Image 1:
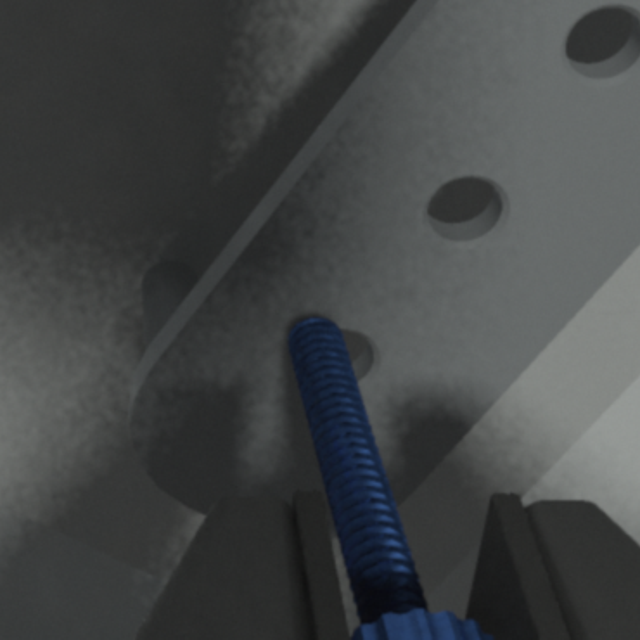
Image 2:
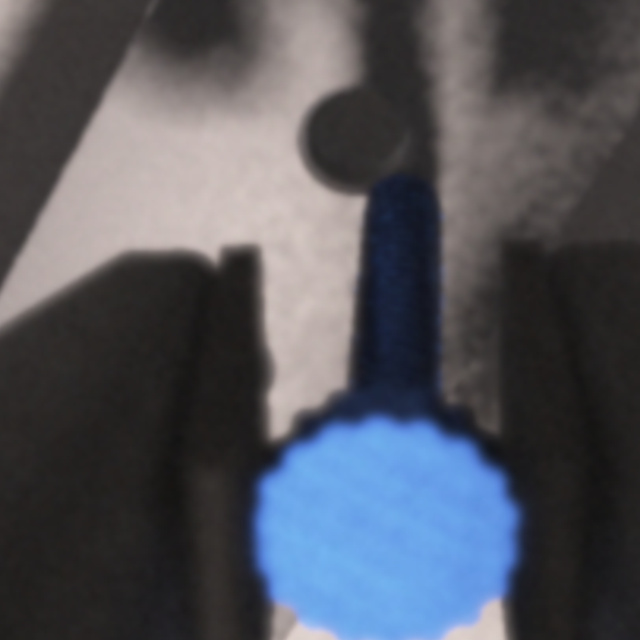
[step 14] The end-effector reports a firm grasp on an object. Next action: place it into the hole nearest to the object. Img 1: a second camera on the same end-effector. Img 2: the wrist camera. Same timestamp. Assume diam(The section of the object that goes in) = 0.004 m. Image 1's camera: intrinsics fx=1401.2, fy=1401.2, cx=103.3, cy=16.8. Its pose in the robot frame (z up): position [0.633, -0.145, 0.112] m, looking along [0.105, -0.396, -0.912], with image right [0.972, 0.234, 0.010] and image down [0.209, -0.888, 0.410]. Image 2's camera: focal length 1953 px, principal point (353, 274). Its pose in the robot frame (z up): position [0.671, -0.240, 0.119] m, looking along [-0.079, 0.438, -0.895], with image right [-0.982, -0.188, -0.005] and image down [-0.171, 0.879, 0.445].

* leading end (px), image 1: (314, 337)
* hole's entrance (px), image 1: (339, 362)
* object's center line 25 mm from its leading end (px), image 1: (399, 634)
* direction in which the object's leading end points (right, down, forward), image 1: [-0.05, -0.44, 0.90]
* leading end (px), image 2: (403, 207)
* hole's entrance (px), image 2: (357, 141)
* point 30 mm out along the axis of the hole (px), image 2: (354, 465)
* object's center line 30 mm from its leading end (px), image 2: (385, 534)
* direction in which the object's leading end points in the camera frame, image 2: [0.05, -0.42, 0.91]
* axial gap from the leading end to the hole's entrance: 1 mm
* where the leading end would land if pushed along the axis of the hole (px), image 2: (403, 197)
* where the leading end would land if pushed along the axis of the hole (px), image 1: (311, 326)

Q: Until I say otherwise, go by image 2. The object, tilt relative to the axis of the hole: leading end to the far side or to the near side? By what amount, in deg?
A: far side, 2 degrees

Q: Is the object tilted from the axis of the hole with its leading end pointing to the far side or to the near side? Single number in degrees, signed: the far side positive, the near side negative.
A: +2

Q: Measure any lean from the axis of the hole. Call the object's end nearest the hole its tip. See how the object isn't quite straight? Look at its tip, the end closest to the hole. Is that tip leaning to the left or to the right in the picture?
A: Right

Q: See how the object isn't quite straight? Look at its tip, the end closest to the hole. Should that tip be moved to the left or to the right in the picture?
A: Left

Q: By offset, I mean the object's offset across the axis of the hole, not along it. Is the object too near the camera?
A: No
